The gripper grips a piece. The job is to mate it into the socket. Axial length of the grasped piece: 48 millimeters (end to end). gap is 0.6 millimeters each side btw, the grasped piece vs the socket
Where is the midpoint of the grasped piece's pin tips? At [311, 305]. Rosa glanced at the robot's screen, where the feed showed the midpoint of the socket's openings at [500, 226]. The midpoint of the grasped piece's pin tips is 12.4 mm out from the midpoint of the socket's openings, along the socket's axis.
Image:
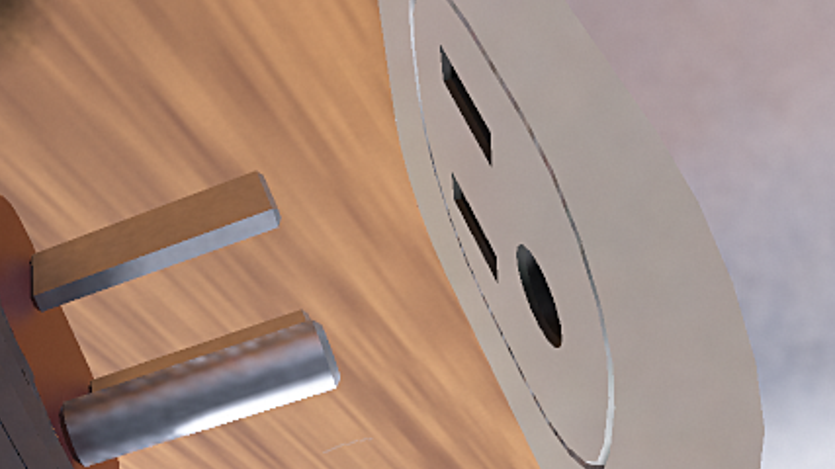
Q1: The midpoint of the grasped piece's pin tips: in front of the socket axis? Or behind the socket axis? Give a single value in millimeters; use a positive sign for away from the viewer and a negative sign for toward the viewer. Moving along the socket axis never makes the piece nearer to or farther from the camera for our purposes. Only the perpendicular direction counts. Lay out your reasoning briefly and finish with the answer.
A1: Tip at [311, 305], socket at [500, 226]
Gap along the axis ≈ 12.4 mm
Pushed straight in, it lands at [496, 242]
Its miss has a component of 9.1 px away from the viewer
Scale that way ≈ 3.28 px/mm
Offset = 9.1 / 3.28 = 2.8 mm
Final answer: 2.8
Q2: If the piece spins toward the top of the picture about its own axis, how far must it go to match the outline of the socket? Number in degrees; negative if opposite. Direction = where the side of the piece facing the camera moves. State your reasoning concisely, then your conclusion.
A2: Across its tip, its midline runs from [283, 220] to [336, 382]
Matched to the socket, that would run from [294, 245] to [325, 357]
So it's rolled about 22° toward the top of the picture
Final answer: -22
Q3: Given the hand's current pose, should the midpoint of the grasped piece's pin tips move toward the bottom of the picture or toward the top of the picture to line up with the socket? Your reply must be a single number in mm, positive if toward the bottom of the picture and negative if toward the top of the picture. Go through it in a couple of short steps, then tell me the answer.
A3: Tip at [311, 305], socket at [500, 226]
Gap along the axis ≈ 12.4 mm
Pushed straight in, it lands at [496, 242]
Its miss has a component of 14.3 px toward the bottom of the picture
Scale that way ≈ 15.33 px/mm
Offset = 14.3 / 15.33 = 0.9 mm
Final answer: -0.9
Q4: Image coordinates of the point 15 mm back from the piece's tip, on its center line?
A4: [106, 374]
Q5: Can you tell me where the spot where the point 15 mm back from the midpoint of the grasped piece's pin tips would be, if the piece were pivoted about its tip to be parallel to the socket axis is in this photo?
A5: [106, 374]
